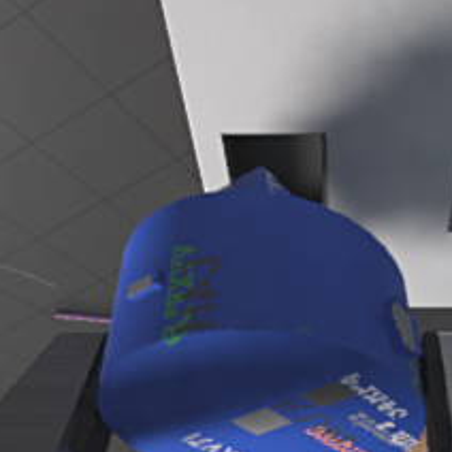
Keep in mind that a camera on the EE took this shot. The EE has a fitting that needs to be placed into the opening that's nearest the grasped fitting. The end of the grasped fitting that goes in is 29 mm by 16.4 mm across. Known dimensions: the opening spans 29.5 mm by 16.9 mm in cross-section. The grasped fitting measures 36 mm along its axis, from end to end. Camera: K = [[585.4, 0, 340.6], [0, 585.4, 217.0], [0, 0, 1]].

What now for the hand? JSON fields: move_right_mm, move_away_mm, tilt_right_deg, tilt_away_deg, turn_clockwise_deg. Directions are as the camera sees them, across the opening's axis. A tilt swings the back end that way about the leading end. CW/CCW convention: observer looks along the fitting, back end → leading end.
{"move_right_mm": 0.5, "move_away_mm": 2.0, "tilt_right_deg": -4, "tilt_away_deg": 1, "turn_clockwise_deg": 32}
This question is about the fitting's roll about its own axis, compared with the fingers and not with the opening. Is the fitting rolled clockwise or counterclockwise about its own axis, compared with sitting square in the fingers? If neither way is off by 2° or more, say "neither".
Counterclockwise
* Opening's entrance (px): [280, 197]
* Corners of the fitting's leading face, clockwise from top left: [188, 205], [261, 165], [349, 254], [283, 284]
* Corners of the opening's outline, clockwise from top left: [226, 137], [321, 137], [324, 246], [246, 246]
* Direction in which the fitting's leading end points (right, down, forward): [-0.08, -0.72, 0.69]
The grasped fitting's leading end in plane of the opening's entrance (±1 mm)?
No
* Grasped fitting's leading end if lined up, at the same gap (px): [275, 239]
